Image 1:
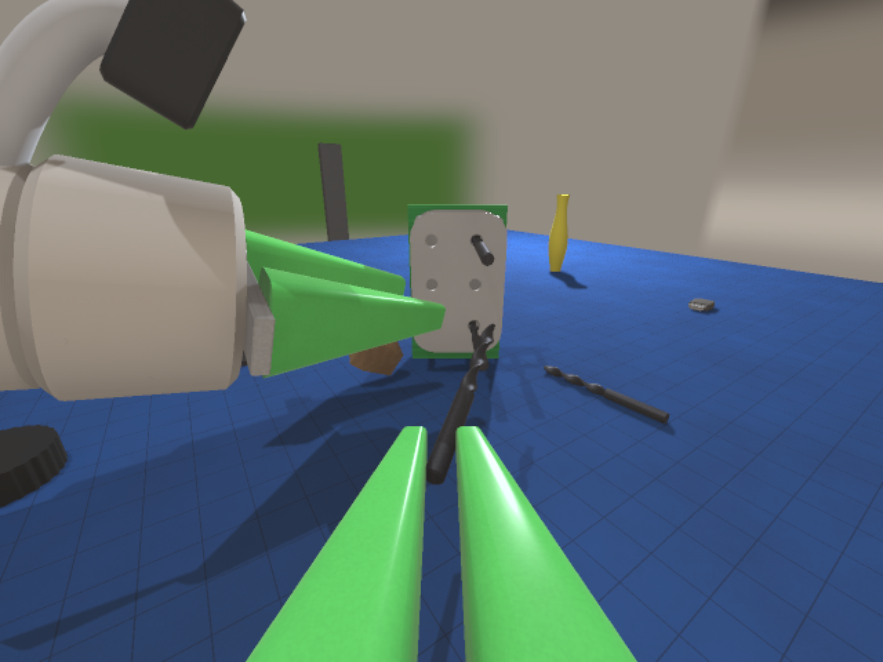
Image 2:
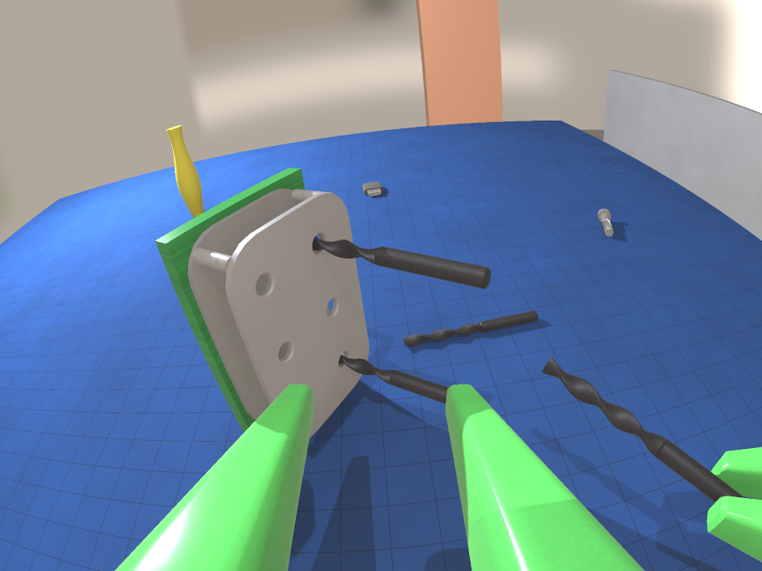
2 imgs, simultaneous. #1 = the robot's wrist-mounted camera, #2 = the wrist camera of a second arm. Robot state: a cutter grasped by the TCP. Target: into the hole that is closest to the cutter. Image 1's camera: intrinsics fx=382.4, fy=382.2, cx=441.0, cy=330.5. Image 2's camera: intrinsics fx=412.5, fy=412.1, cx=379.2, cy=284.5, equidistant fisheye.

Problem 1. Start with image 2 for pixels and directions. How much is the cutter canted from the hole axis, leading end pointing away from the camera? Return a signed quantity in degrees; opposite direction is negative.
5
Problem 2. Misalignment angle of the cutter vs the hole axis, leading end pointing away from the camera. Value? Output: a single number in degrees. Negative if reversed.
5
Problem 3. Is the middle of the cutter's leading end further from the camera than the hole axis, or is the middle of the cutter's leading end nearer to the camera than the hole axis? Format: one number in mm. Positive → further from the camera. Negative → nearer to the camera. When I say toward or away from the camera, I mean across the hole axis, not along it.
-1
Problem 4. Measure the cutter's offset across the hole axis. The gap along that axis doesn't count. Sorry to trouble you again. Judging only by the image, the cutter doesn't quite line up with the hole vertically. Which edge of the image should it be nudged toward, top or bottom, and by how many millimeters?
Bottom, 1 mm
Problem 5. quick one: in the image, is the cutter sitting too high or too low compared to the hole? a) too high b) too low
a
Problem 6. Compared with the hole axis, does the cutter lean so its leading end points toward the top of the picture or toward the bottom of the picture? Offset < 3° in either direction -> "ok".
Up
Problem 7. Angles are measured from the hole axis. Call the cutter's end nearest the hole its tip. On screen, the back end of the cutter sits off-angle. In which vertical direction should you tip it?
Up
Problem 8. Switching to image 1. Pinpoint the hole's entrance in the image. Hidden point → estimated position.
(475, 284)
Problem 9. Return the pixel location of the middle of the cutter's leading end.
(491, 328)
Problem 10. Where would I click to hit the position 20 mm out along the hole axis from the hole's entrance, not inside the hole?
(477, 293)
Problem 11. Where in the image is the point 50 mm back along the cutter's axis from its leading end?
(462, 402)
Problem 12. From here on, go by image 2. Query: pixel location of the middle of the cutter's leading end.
(546, 364)
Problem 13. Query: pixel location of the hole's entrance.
(332, 307)
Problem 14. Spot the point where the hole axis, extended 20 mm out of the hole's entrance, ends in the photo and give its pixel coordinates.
(376, 320)
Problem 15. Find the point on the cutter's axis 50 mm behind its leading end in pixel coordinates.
(670, 455)
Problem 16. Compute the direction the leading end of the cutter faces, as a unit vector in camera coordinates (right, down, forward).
[-0.66, -0.50, 0.55]
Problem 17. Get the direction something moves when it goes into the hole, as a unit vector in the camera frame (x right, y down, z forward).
[-0.85, -0.21, 0.48]
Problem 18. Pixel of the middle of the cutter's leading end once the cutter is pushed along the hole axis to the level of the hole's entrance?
(332, 304)
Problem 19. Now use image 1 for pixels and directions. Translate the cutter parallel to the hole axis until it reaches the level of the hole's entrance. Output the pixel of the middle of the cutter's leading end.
(475, 283)
